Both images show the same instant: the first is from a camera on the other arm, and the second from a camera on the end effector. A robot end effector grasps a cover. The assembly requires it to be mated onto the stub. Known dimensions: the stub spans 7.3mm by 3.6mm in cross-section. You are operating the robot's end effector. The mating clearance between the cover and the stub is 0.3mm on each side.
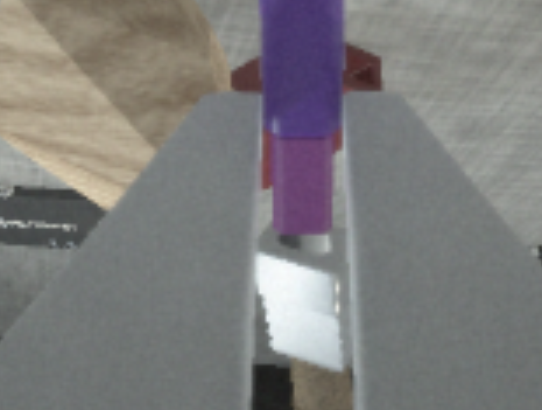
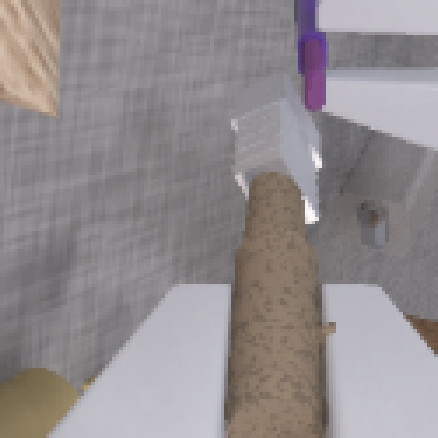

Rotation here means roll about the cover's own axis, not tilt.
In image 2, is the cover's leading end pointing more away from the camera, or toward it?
away

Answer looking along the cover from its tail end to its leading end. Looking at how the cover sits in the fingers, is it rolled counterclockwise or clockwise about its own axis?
counterclockwise

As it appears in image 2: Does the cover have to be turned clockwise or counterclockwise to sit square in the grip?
clockwise
